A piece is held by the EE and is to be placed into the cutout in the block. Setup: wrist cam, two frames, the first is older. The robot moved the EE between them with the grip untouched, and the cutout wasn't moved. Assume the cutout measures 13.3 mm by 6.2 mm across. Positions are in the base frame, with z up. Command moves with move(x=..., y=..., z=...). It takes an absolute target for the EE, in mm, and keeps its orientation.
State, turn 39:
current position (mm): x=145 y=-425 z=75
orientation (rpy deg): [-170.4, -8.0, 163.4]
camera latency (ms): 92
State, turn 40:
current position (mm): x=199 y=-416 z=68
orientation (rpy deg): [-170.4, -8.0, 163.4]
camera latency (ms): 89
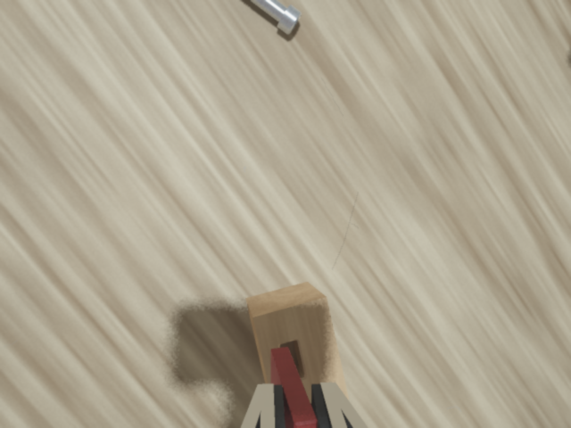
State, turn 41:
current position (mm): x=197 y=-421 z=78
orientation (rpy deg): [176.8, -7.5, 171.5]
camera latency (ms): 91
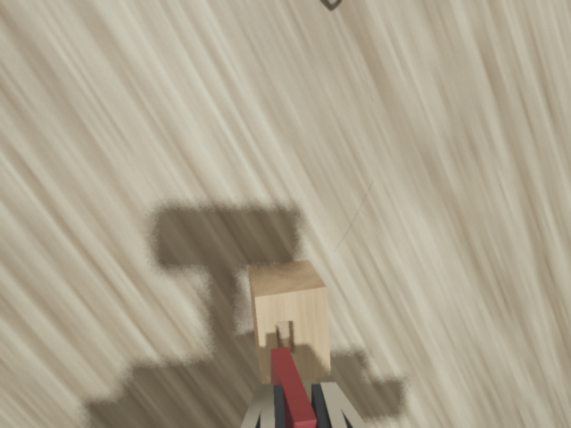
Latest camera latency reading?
91 ms
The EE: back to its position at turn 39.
move(x=145, y=-425, z=75)
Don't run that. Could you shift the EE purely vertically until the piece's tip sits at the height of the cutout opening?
move(x=197, y=-421, z=58)
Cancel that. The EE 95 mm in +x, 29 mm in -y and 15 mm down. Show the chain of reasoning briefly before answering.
Now at x=197 y=-421 z=78
Move by x=95 y=-29 z=-15
x: 197 + 95 = 292
y: -421 - 29 = -450
z: 78 - 15 = 63
=> move(x=292, y=-450, z=63)
